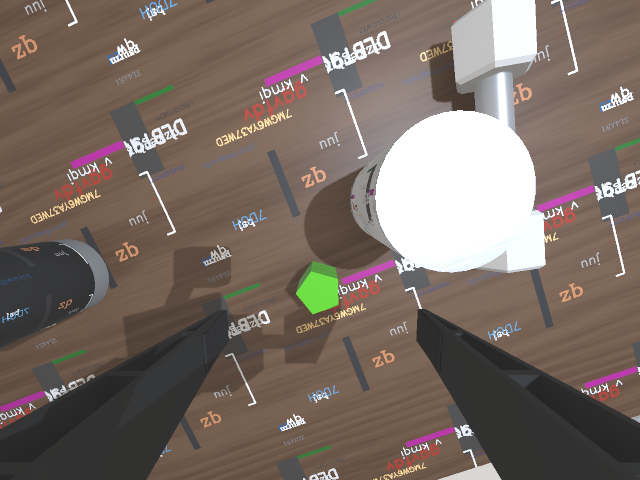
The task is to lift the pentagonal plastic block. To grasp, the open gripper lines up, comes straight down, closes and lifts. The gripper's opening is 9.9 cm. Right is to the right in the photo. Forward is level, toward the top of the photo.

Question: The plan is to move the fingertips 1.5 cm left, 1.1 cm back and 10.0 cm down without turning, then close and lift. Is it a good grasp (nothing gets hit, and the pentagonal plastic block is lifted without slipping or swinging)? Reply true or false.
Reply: true

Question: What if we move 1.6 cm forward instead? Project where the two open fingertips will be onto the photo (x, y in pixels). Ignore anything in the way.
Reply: [225, 297] and [417, 296]

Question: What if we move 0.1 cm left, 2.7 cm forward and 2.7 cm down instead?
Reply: [239, 264] and [400, 263]

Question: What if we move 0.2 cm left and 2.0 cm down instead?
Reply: [237, 310] and [401, 309]

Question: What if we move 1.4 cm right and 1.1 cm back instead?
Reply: [255, 345] and [442, 345]
